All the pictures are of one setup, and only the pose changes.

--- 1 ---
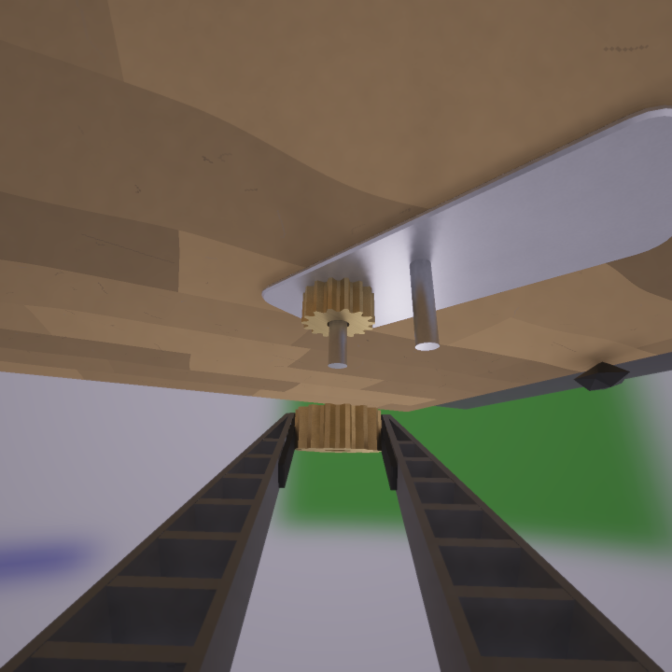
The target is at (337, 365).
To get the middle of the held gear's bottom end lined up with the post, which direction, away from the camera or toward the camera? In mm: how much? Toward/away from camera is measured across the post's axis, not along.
away, 6 mm

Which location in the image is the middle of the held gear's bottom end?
(338, 410)

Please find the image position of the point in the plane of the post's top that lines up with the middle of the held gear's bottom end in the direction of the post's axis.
(338, 361)

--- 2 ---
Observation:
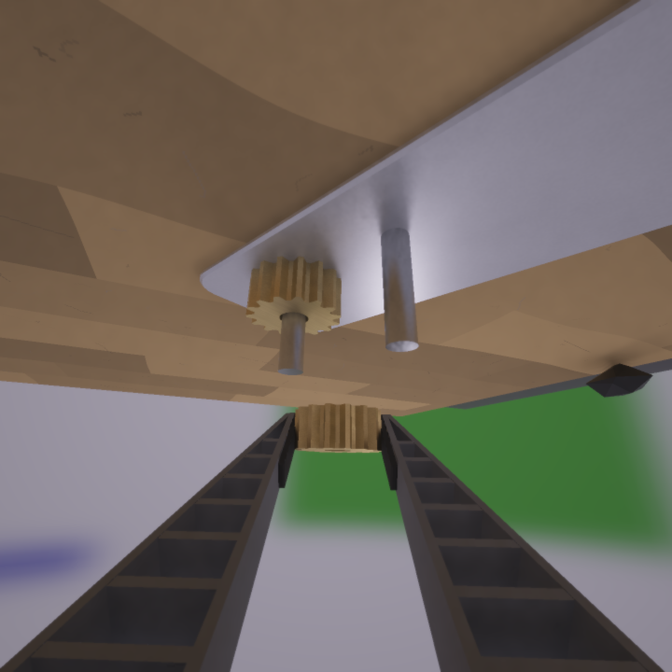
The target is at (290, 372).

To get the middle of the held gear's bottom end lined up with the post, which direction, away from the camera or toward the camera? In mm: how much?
toward, 25 mm

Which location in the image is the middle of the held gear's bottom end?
(338, 410)

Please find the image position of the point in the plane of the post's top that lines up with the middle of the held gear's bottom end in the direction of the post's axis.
(338, 390)

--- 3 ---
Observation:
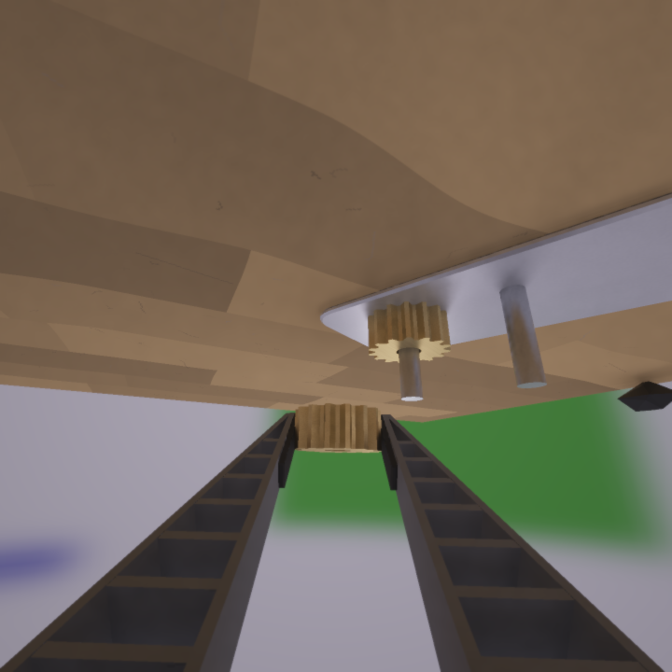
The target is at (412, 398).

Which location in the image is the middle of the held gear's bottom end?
(338, 410)

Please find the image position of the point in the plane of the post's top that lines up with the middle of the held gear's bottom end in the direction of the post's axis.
(338, 398)

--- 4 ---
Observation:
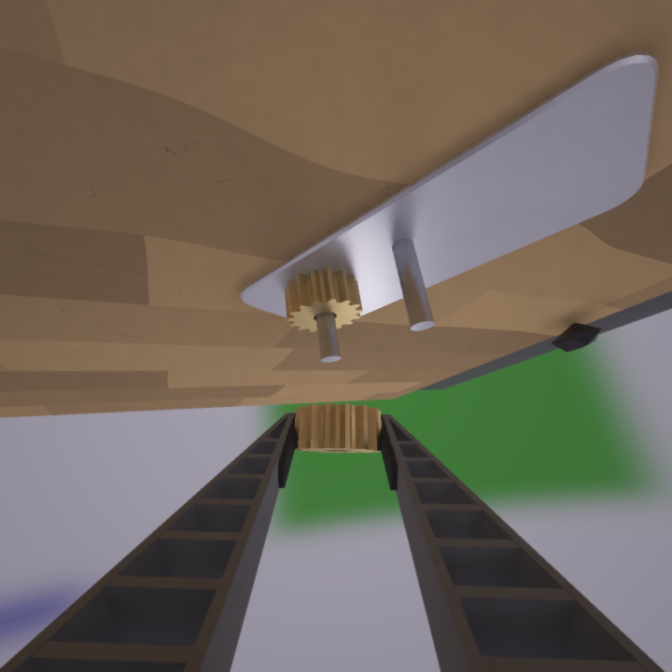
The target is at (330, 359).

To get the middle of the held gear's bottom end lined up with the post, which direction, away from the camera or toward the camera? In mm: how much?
0 mm

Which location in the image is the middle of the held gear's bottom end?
(338, 410)

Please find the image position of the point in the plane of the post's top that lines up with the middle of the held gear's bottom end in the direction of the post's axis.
(330, 359)

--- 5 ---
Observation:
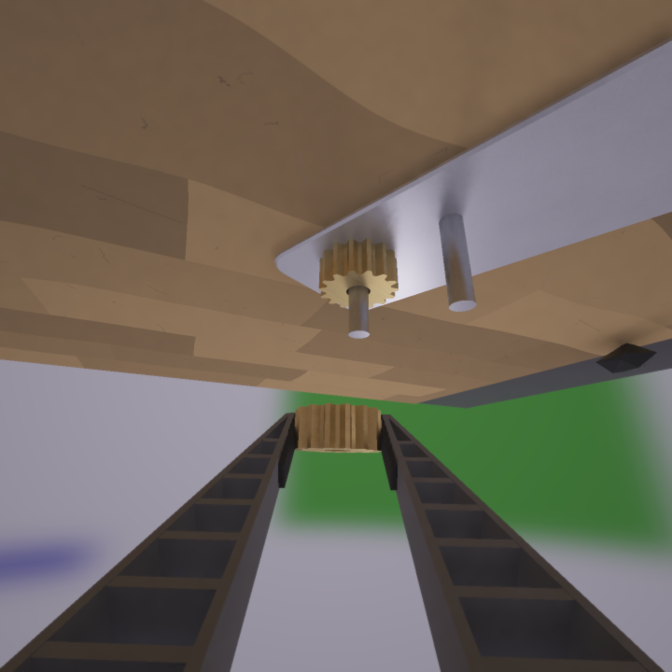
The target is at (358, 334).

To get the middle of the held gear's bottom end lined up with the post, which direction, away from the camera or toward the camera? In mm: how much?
toward, 9 mm

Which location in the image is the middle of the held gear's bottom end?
(338, 410)

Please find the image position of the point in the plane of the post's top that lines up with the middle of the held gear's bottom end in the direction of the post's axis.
(338, 342)

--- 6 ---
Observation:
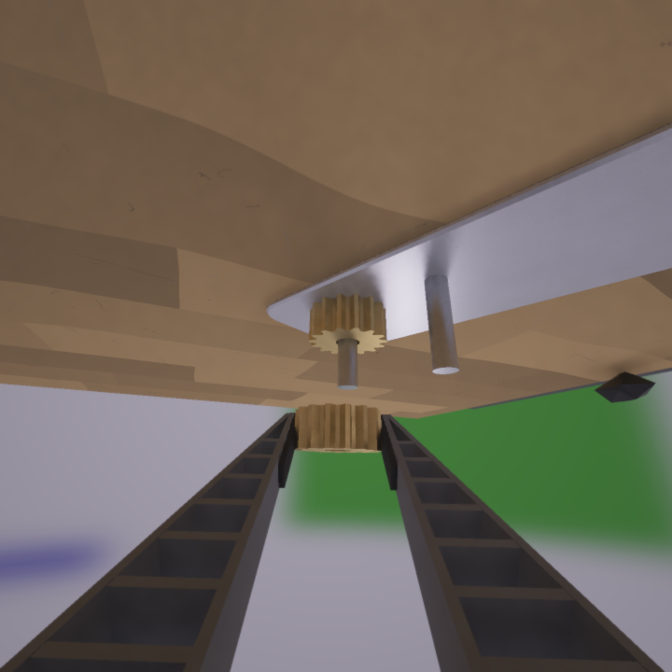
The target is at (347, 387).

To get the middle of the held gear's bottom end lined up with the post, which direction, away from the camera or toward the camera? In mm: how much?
away, 1 mm

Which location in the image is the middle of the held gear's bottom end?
(338, 410)

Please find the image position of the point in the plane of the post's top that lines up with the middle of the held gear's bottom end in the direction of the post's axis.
(338, 387)

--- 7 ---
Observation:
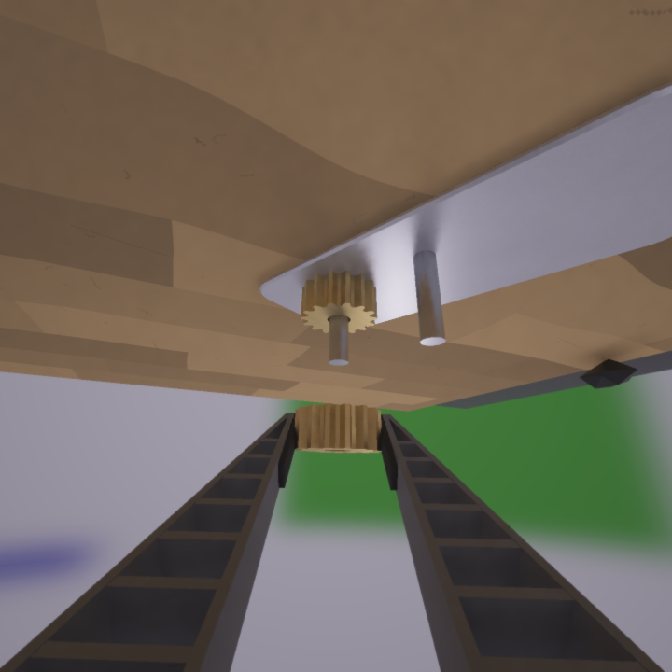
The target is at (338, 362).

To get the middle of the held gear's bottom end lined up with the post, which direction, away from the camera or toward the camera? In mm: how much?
0 mm

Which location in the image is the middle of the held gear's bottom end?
(338, 410)

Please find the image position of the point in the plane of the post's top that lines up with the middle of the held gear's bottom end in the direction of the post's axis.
(338, 362)

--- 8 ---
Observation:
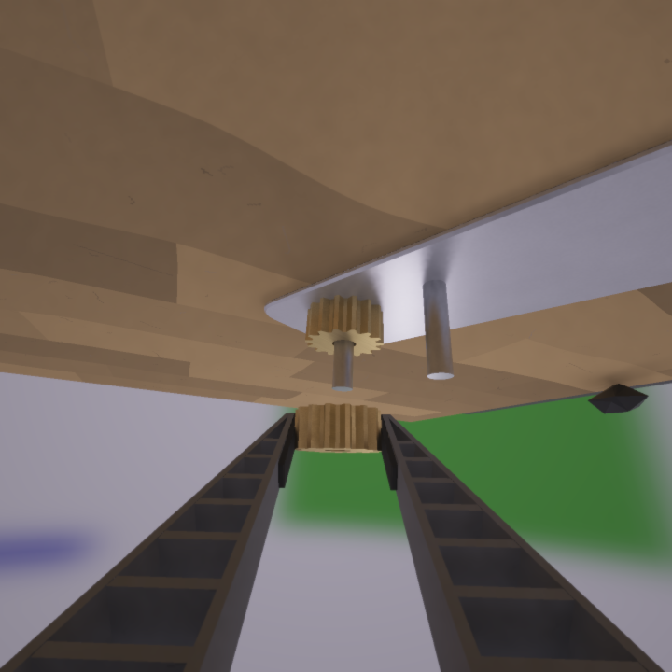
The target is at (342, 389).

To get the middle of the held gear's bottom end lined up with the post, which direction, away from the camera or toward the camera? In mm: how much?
away, 1 mm

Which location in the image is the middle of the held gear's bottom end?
(338, 410)

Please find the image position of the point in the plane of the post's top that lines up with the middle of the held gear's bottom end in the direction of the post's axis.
(339, 388)
